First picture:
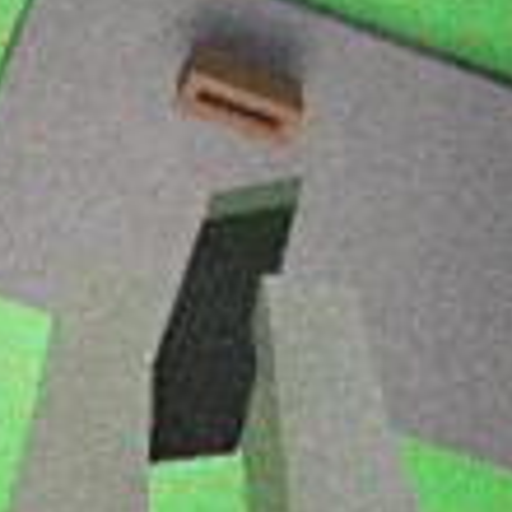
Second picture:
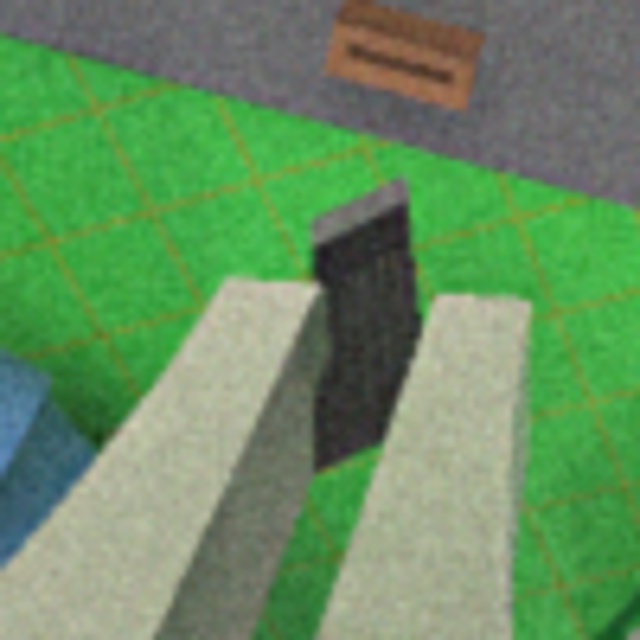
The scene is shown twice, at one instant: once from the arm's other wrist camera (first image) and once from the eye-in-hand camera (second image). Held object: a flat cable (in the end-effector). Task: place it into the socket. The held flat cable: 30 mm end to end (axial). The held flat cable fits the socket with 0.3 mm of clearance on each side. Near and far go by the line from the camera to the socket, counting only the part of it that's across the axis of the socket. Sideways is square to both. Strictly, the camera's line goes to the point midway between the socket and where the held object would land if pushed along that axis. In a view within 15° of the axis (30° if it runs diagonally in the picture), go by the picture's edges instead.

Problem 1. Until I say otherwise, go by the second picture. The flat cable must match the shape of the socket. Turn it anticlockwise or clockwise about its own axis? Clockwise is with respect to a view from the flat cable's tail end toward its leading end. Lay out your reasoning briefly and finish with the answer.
Across its leading end, its midline runs from (311, 222) to (405, 176)
Matched to the socket, that would run from (304, 189) to (410, 208)
So it's rolled about 41° anticlockwise
Final answer: clockwise
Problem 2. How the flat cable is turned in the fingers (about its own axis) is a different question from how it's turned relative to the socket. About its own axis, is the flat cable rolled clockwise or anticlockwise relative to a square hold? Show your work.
Across its leading end, its midline runs from (311, 222) to (405, 176)
Square in the fingers, that would run from (304, 201) to (411, 197)
So it's rolled about 26° anticlockwise
Final answer: anticlockwise
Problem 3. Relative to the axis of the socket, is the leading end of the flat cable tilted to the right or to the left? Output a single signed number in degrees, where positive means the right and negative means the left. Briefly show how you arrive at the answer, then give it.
Leading end at (358, 199)
30 mm back along its center line: (372, 444)
If it were straight, that would be at (282, 433)
The difference has a component of 89.0 px to the right
At about 17.3 px/mm, that's 89.0 / 17.3 = 5.1 mm
Its tail end leans asin(5.1 / 30) = 10° that way, so its leading end points to the left
Final answer: -10
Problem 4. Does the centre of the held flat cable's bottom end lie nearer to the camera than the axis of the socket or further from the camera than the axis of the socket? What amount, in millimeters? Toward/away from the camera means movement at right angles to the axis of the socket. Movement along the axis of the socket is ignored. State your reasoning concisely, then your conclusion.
The second picture: leading end at (358, 199), socket at (400, 67)
The first picture: leading end at (257, 186), socket at (239, 110)
Let g be the gap along the axis, d the offset away from the second picture's camera, and s the offset to the right in the second picture
s ≈ 0.0 mm
In the second picture it looks 9.9 mm out along the axis: 0.41 g + 0.91 d = 9.9
In the first picture it looks 6.1 mm out along the axis: 0.52 g - 0.76 d - 0.38 s = 6.1
Solving: g = 16.7 mm, d = 3.4 mm
Final answer: further, 3.4 mm
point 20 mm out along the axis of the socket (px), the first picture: (238, 243)
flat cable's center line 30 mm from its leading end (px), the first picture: (176, 457)
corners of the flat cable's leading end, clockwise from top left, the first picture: (212, 192), (301, 176), (302, 181), (213, 197)
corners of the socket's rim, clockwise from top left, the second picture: (349, 46), (453, 75), (450, 88), (346, 59)
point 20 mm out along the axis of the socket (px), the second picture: (363, 180)
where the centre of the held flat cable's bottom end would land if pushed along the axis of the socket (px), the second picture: (388, 104)
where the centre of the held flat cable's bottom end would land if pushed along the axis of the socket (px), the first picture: (255, 82)
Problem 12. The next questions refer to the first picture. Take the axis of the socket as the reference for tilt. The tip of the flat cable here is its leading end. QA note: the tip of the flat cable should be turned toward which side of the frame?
Left
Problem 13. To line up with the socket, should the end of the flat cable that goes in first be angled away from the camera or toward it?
toward
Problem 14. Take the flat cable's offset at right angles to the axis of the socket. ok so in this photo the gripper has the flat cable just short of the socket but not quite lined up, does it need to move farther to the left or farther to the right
farther to the left
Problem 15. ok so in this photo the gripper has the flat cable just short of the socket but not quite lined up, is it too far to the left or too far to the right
too far to the right
